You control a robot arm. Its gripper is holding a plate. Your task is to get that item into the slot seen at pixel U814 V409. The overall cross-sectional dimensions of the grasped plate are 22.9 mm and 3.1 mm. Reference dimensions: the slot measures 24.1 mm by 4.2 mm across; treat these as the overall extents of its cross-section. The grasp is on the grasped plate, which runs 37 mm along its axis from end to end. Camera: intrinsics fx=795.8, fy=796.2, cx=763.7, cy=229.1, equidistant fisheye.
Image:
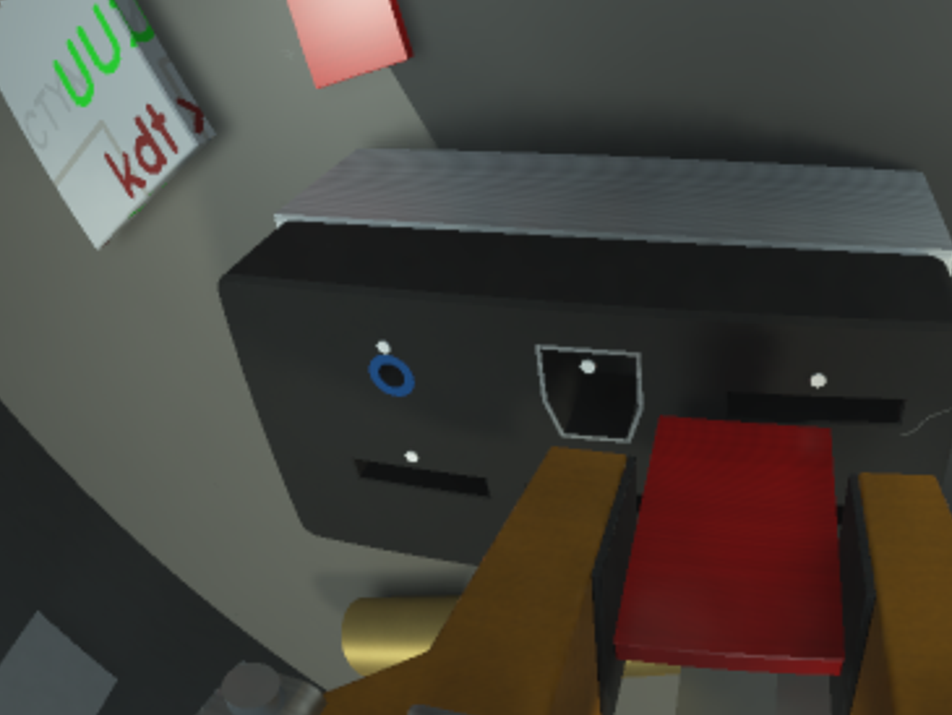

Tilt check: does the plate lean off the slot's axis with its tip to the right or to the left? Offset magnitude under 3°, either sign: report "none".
none
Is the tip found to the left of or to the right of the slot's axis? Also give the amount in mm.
left, 9.5 mm
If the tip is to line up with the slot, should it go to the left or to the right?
right
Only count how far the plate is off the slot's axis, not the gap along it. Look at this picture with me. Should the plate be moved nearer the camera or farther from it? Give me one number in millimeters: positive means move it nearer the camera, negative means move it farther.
+1.0 mm
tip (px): (744, 430)
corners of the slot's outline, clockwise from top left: (727, 393), (903, 400), (899, 424), (726, 417)
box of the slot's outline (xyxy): [726, 393, 903, 424]
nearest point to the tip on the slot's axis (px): (815, 425)
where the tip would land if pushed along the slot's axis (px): (745, 414)
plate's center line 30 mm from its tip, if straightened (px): (732, 607)
